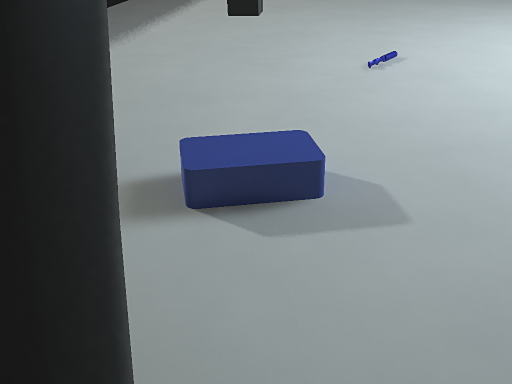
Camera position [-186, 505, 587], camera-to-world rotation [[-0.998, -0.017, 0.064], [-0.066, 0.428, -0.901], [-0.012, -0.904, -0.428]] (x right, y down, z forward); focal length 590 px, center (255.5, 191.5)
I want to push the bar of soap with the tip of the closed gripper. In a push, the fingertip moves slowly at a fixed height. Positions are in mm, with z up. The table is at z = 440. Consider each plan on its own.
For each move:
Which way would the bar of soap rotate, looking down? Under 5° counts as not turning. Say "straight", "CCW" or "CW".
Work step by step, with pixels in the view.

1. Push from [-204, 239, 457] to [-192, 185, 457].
Center of mass: [250, 166]
Path: [331, 200] to [305, 159]
Looking along the push, its line passes 32 mm right of the center of mass.
Pushing on the right turns it counterclockwise.
Answer: CCW

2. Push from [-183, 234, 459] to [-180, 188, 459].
Center of mass: [250, 166]
Path: [289, 192] to [284, 158]
Looking along the push, its line passes 20 mm right of the center of mass.
Pushing on the right turns it counterclockwise.
Answer: CCW

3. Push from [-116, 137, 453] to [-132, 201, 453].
Center of mass: [250, 166]
Path: [190, 136] to [199, 175]
Looking along the push, its line passes 31 mm right of the center of mass.
Pushing on the right turns it counterclockwise.
Answer: CCW

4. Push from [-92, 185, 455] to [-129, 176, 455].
Center of mass: [250, 166]
Path: [136, 159] to [201, 155]
Looking along the push, its line passes 15 mm left of the center of mass.
Pushing on the left turns it clockwise.
Answer: CW

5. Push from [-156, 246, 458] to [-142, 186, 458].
Center of mass: [250, 166]
Path: [234, 204] to [220, 157]
Looking along the push, its line passes 17 mm left of the center of mass.
Pushing on the left turns it clockwise.
Answer: CW

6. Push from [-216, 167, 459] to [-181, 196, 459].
Center of mass: [250, 166]
Path: [344, 145] to [286, 163]
Looking along the push, its line passes 23 mm left of the center of mass.
Pushing on the left turns it clockwise.
Answer: CW
